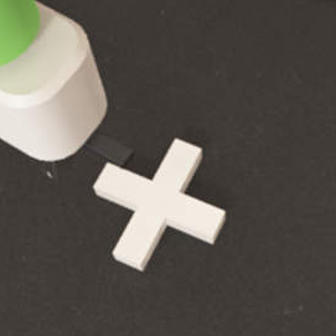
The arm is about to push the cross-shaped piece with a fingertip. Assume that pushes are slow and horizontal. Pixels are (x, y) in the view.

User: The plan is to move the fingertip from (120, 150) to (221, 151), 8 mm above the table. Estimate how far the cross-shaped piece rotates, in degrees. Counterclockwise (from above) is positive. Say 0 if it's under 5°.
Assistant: -33
